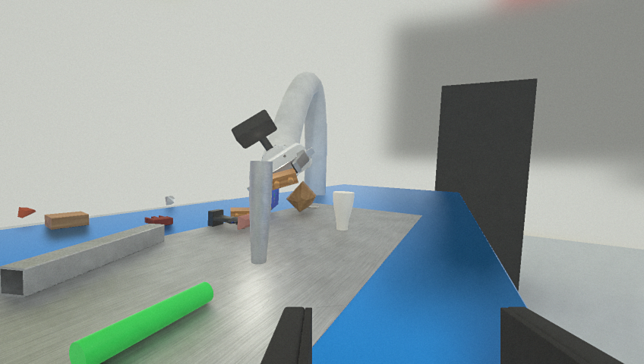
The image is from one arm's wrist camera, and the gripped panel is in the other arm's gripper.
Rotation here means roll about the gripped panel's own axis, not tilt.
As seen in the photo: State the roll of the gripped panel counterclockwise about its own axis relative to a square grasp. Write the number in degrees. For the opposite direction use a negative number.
-17
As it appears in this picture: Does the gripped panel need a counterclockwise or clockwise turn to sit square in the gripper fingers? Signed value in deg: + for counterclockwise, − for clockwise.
17
